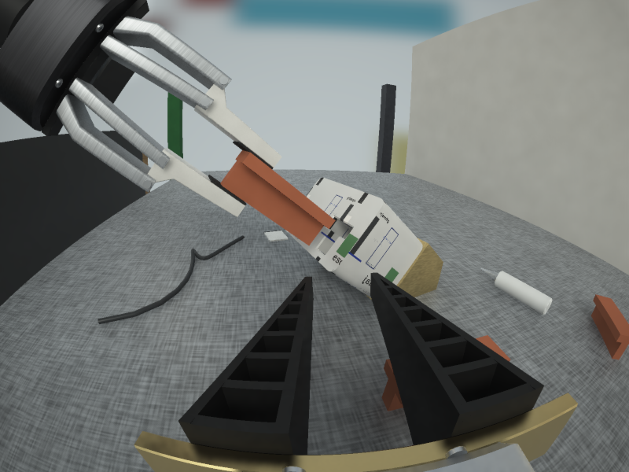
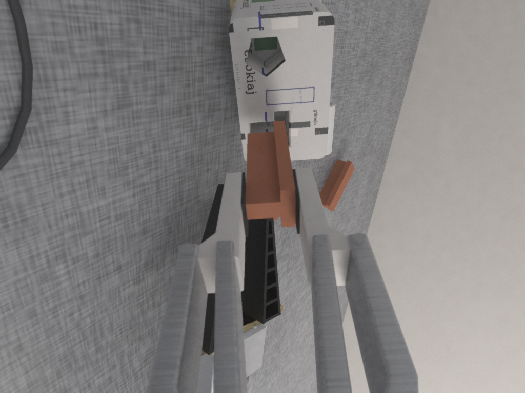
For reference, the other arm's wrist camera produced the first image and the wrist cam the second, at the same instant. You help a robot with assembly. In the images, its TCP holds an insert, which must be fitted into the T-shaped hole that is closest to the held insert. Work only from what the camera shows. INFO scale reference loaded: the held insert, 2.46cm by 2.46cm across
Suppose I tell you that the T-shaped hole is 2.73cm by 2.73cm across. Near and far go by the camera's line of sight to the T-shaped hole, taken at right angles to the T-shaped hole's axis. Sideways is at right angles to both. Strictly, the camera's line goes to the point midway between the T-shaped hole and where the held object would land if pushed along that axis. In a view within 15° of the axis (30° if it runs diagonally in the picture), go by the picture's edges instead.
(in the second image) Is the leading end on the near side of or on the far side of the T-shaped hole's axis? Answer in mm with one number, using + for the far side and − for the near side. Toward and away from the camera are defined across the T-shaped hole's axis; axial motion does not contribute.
-1
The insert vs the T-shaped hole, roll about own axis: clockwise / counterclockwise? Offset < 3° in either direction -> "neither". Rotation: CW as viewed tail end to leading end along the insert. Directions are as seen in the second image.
neither
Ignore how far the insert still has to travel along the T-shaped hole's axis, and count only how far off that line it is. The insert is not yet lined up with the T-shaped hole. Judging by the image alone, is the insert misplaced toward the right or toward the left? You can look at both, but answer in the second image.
Toward the left
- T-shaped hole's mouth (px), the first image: (331, 236)
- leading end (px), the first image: (316, 229)
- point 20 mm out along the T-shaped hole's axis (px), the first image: (312, 222)
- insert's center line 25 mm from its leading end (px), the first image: (291, 210)
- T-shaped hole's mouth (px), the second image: (269, 130)
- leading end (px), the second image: (266, 138)
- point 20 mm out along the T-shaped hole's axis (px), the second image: (270, 145)
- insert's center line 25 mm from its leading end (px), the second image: (267, 159)
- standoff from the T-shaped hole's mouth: 13 mm
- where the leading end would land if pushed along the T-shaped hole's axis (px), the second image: (266, 129)
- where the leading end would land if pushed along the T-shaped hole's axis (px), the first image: (328, 238)
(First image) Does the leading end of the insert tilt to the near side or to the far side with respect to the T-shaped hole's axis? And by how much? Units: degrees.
0°
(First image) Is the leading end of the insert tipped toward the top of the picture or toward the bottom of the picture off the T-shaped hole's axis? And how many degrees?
0°
